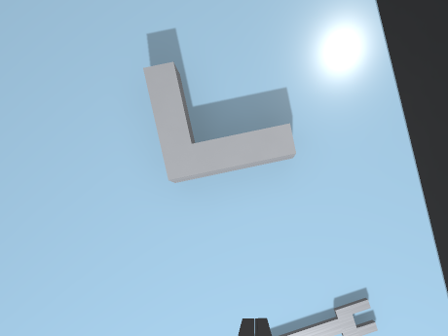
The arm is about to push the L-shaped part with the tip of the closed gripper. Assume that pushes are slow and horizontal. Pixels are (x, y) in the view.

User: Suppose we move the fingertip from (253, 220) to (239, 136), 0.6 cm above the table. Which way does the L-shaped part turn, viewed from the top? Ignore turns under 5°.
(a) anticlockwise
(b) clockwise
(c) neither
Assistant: a
